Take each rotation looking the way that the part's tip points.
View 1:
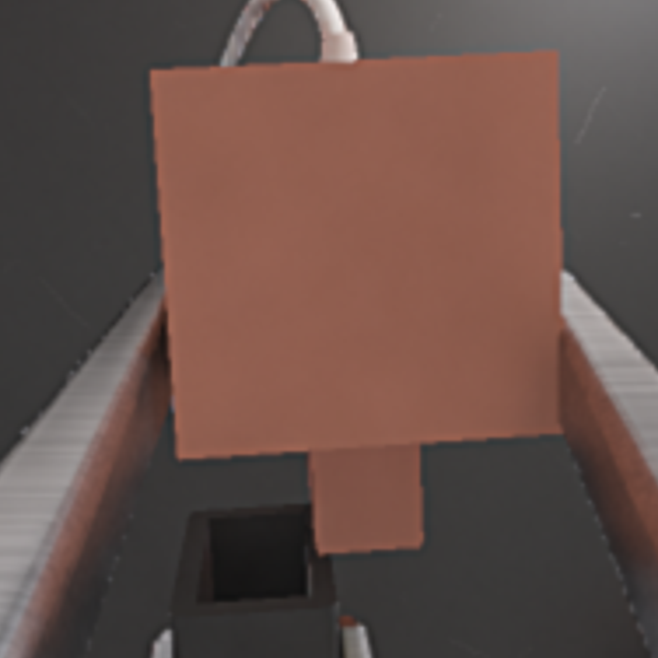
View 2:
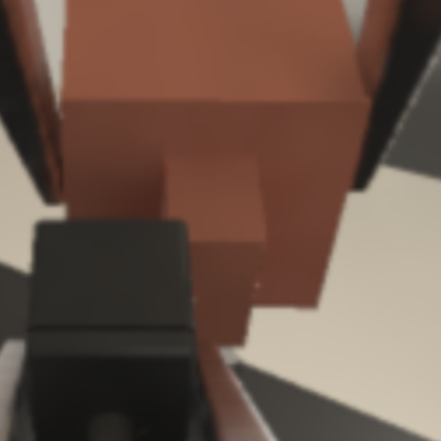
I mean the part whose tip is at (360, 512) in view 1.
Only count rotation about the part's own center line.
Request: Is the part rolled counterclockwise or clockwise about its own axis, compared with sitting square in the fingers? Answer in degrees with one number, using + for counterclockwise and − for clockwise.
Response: +5

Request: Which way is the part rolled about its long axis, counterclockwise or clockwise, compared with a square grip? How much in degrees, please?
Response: Counterclockwise, 5 deg
